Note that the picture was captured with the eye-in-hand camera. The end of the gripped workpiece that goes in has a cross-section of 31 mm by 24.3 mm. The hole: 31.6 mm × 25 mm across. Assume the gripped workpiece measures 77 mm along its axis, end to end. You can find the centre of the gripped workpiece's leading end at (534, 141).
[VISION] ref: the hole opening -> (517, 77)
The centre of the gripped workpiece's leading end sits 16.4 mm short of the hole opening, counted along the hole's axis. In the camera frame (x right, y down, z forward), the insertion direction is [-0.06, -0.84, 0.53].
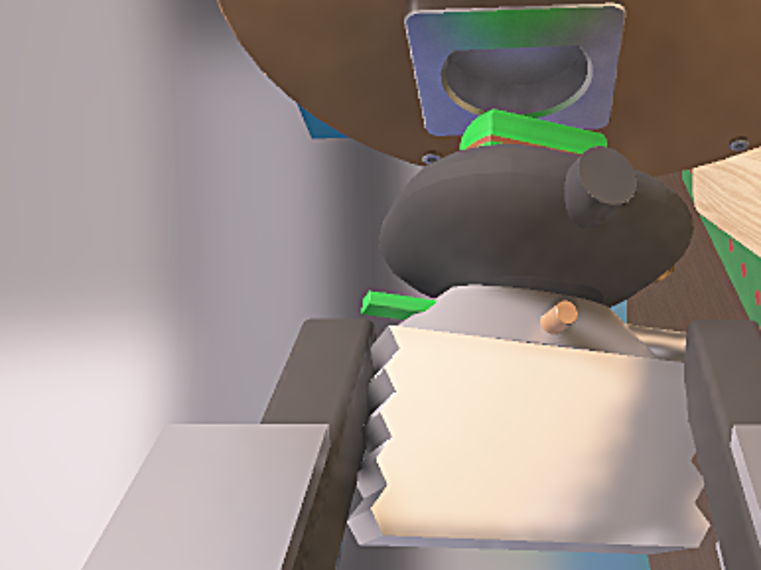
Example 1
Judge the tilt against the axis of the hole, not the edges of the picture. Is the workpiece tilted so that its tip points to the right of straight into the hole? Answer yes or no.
yes

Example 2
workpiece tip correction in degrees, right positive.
-3

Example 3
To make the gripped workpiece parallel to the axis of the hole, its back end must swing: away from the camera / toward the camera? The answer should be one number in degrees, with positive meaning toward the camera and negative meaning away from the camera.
2

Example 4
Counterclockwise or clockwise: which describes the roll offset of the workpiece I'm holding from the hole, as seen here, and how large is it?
Clockwise, 22°.

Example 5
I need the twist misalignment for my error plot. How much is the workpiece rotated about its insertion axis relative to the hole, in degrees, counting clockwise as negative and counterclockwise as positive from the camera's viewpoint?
-22°

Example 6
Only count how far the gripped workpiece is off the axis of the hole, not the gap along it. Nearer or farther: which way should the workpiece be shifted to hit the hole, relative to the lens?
Nearer

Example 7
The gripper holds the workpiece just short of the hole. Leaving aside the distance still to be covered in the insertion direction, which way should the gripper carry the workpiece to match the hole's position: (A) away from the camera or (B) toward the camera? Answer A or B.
B
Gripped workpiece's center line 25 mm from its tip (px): (533, 250)
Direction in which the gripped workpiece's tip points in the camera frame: [0.00, -0.86, 0.51]
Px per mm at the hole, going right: 4.5
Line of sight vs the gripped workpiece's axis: 59°
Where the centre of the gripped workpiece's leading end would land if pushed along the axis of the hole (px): (530, 80)
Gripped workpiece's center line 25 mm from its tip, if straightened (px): (541, 248)
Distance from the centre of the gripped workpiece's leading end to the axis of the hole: 3.1 mm
